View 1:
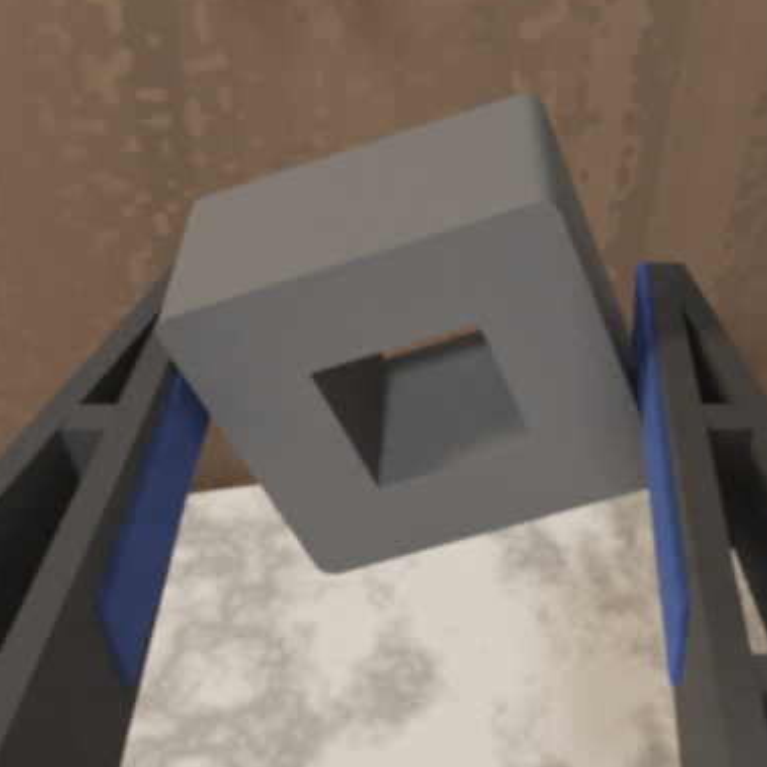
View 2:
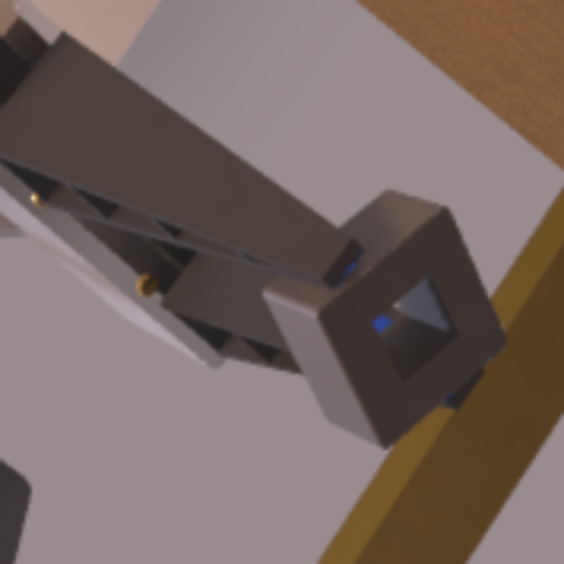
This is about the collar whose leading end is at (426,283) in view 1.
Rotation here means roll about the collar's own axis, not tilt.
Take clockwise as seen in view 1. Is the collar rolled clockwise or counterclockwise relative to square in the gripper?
Counterclockwise

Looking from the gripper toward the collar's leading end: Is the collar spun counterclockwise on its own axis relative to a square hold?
Yes

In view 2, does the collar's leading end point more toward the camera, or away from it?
Toward
